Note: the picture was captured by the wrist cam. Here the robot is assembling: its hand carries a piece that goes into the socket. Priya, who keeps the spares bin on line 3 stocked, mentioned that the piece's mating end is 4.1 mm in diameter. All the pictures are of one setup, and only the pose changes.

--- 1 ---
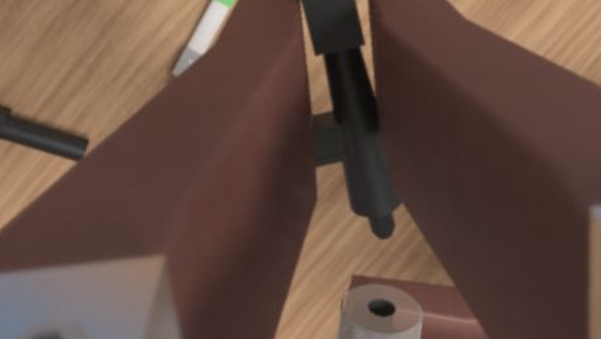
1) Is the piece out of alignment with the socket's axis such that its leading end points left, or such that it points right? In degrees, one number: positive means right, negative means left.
+16.6

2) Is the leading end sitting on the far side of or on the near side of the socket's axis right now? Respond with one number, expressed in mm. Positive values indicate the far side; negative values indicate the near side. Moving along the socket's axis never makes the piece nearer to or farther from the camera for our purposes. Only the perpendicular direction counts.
-0.7

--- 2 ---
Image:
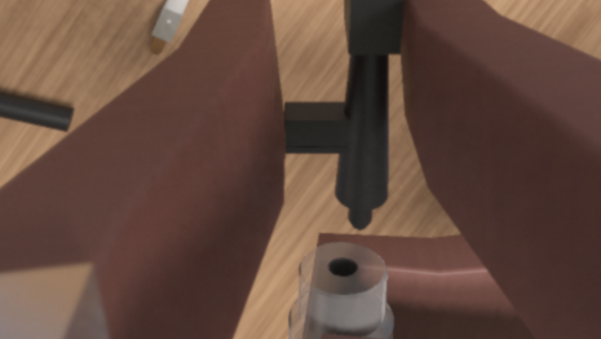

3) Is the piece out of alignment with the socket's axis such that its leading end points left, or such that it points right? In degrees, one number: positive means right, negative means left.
-0.5

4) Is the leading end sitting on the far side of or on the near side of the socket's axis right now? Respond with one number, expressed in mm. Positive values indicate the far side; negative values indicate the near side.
+8.3

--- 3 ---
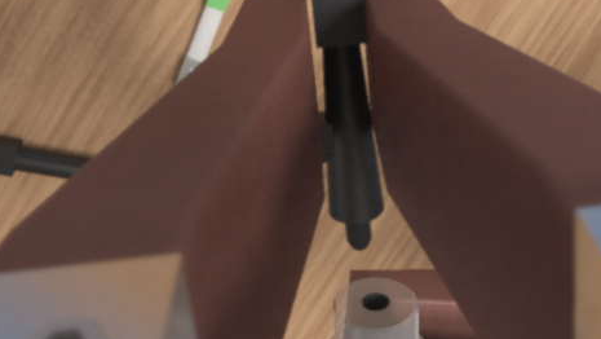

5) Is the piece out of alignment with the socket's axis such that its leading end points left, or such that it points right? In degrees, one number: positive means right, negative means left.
+3.2

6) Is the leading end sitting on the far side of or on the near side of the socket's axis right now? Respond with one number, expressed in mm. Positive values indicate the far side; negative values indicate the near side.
-0.2

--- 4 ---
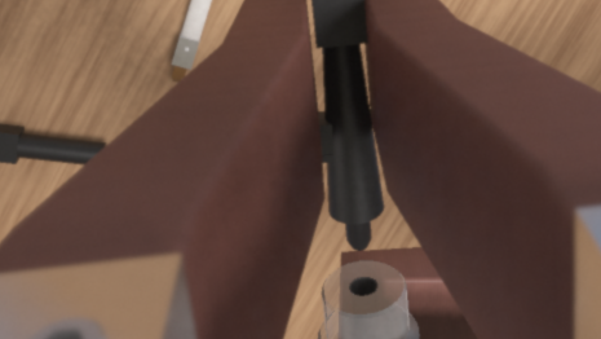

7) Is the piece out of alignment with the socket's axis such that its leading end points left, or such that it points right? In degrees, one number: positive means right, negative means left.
0.0

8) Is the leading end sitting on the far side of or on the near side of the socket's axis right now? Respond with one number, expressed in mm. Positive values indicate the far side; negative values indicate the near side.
0.0

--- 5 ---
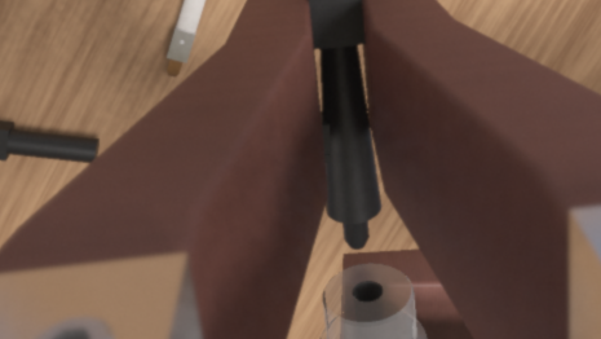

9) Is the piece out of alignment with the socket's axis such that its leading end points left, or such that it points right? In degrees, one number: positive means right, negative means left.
0.0

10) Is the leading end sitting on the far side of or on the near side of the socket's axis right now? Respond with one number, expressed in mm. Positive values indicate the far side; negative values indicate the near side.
+8.1

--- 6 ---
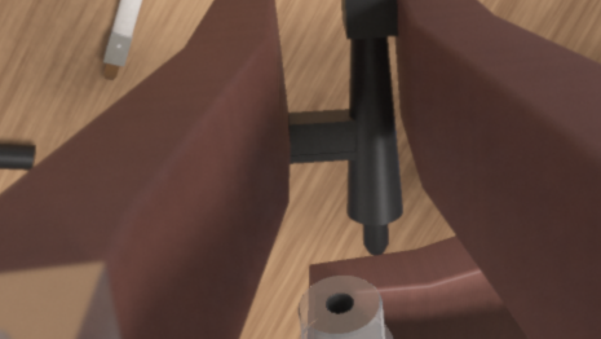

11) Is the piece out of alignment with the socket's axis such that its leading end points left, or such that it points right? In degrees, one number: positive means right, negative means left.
-2.4

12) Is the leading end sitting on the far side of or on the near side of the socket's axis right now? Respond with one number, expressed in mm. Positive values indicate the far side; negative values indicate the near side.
-1.7

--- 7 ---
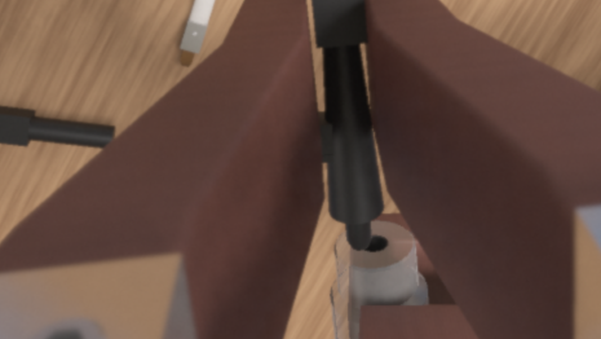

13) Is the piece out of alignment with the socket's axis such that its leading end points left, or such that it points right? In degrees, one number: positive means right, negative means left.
0.0

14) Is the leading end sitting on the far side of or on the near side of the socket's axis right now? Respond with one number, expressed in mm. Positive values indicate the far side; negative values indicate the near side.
-6.2

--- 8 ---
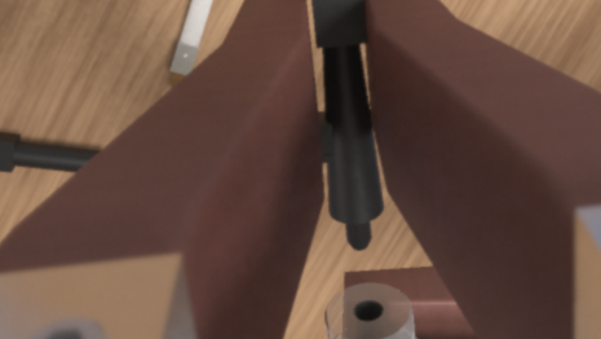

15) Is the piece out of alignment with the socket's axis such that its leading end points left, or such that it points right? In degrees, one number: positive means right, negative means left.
0.0

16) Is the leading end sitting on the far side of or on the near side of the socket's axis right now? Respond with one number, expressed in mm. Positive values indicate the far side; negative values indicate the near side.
+5.3
